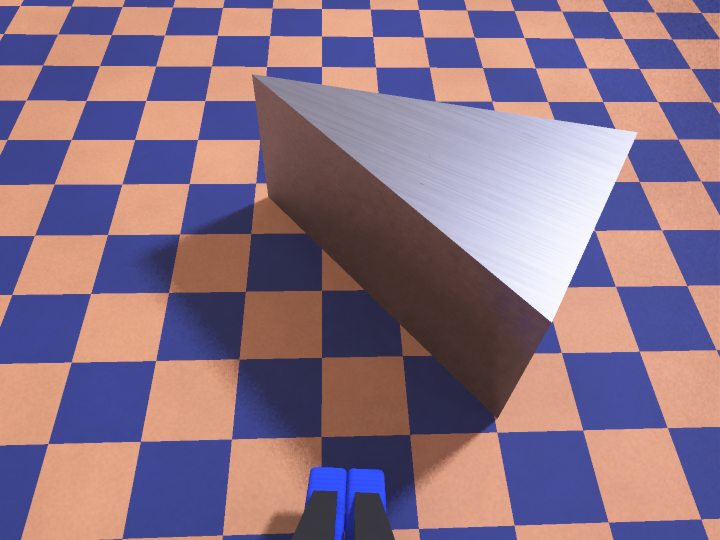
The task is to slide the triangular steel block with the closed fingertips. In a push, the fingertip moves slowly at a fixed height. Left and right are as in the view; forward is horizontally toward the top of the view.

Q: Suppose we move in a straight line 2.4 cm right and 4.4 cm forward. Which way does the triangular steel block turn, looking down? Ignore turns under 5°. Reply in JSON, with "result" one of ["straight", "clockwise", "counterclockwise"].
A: {"result": "counterclockwise"}
